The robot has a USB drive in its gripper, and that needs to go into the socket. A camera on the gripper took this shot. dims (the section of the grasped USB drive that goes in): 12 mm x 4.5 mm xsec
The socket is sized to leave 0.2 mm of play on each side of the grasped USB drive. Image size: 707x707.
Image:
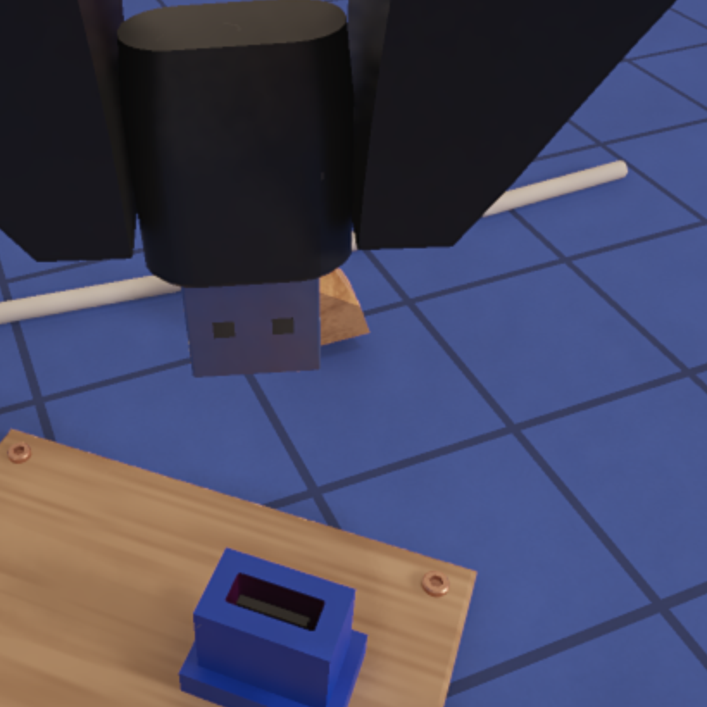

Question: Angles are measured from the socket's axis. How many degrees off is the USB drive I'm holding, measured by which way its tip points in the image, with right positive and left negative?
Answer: 3°
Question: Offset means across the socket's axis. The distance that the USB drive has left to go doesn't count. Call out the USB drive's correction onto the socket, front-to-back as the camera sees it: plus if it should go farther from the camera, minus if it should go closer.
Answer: +3.3 mm
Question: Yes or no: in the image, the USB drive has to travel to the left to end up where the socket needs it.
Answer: No
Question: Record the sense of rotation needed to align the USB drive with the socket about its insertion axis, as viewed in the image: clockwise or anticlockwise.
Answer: clockwise
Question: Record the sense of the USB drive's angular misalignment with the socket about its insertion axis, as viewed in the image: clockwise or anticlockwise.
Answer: anticlockwise
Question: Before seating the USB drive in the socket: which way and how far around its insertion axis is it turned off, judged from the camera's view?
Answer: counterclockwise 23°
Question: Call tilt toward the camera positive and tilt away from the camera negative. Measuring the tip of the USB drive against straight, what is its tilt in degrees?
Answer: +2°
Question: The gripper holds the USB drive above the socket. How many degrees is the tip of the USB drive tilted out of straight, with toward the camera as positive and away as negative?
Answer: +2°
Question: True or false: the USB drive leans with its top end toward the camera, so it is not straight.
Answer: False
